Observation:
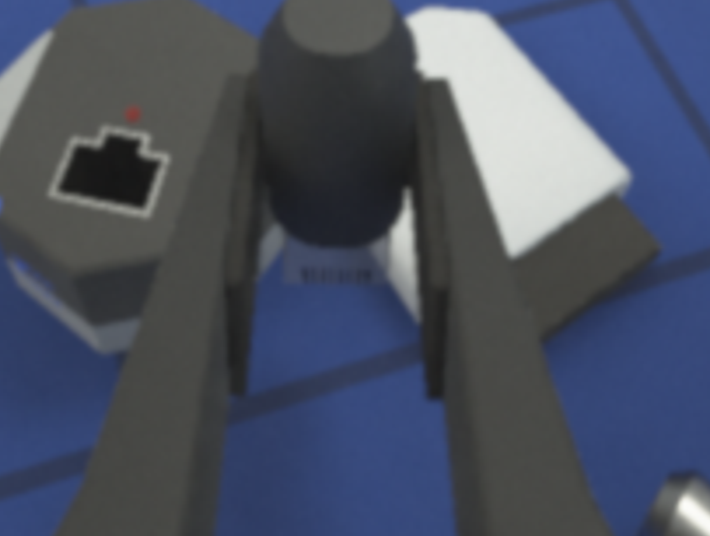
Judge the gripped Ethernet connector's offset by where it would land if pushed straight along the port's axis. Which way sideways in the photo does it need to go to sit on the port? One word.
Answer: left

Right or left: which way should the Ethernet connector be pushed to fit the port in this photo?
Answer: It should be pushed to the left.

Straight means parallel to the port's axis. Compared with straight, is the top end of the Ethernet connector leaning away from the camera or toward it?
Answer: Away

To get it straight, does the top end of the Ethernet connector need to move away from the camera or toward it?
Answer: Toward

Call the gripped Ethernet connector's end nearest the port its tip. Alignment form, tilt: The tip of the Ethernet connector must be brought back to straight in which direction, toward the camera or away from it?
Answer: The tip must be brought back 2° away from the camera.

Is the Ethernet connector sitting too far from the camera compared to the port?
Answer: No

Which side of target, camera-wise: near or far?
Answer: Near.

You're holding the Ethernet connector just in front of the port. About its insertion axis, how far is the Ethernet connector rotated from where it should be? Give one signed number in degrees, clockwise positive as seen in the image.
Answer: -11°

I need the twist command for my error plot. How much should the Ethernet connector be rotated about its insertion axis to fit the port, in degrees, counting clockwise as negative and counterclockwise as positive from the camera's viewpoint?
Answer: -11°
